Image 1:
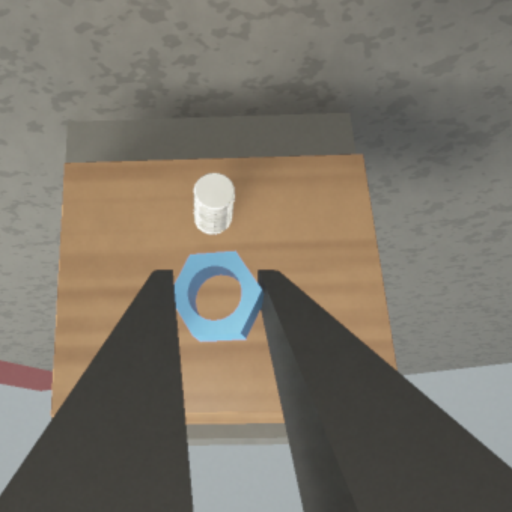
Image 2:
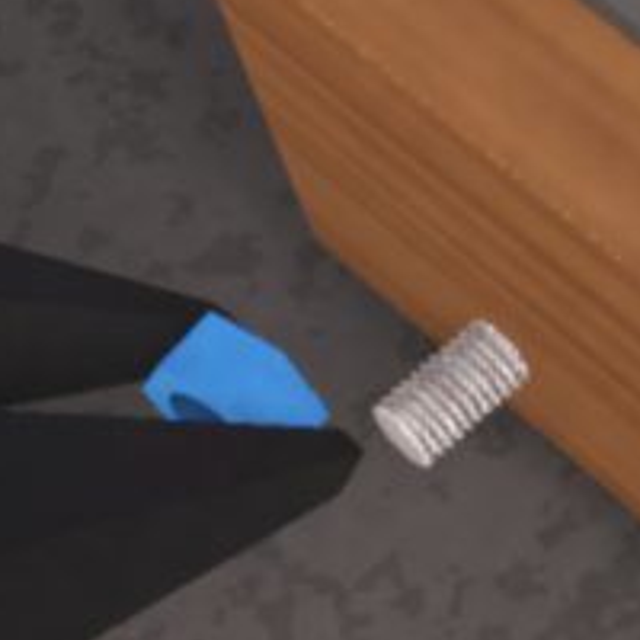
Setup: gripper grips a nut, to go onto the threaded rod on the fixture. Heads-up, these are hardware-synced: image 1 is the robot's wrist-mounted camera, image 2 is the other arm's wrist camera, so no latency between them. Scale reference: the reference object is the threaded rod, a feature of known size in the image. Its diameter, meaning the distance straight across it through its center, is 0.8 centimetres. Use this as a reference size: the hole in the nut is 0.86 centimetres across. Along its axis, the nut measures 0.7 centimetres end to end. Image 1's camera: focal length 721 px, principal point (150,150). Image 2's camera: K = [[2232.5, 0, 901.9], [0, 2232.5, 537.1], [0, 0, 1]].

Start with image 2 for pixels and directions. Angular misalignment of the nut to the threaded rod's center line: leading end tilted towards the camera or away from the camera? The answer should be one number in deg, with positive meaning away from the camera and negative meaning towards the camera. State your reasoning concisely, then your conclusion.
If it were straight, the nut would be seen about 80° from end-on
It's seen about 70° from end-on
Its tail end leans 80 - 70 = 10° towards the camera, so its leading end points away from the camera
=> 10
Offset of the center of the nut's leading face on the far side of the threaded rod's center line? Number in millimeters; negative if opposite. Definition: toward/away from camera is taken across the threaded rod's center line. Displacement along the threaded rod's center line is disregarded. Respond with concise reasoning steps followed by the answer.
Image 2: leading end at (262,372), threaded rod at (399,437)
Image 1: leading end at (221,300), threaded rod at (214,190)
Let g be the gap along the axis, d the offset away from image 2's camera, and s the offset downward in image 2
s ≈ -12.3 mm
In image 2 it looks 4.9 mm out along the axis: 0.98 g + 0.2 d + 0.01 s = 4.9
In image 1 it looks -18.1 mm out along the axis: 0.41 g + 0.82 d + 0.39 s = -18.1
Solving: g = 9.4 mm, d = -20.9 mm
=> -20.9
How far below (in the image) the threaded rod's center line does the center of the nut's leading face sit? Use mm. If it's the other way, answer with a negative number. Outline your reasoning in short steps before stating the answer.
Leading end at (262,372), threaded rod at (399,437)
Gap along the axis ≈ 9.4 mm
Pushed straight on, it lands at (345,304)
Its miss has a component of 136.6 px up in the image
Scale that way ≈ 11.12 px/mm
Offset = 136.6 / 11.12 = 12.3 mm
=> -12.3
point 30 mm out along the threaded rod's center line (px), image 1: (219,111)
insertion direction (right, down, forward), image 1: [0.05, 0.46, 0.89]
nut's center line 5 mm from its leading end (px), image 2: (224,413)
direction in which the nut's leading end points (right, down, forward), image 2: [0.51, -0.73, 0.45]
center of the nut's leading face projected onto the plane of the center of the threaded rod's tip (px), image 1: (219,315)
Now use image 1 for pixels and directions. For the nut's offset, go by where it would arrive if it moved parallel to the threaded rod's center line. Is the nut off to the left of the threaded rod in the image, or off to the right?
It's off to the right.
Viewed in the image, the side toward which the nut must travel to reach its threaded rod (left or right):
Left
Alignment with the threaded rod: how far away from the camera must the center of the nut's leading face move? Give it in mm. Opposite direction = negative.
24.0
